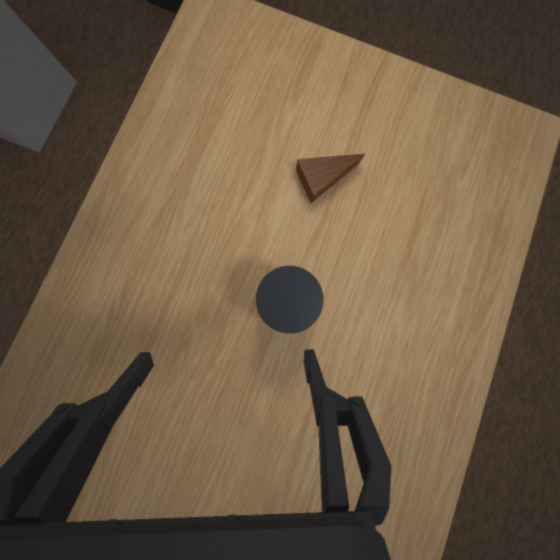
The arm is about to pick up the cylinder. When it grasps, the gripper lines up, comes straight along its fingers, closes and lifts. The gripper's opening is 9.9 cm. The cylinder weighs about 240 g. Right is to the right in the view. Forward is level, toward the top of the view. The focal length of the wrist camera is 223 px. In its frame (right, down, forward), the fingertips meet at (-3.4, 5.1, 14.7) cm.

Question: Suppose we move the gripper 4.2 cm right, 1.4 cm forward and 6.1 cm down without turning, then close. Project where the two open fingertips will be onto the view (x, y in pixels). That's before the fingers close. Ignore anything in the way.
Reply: (234, 326) and (339, 324)

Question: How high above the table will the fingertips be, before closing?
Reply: 8.2 cm

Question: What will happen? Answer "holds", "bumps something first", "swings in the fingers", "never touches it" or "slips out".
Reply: slips out
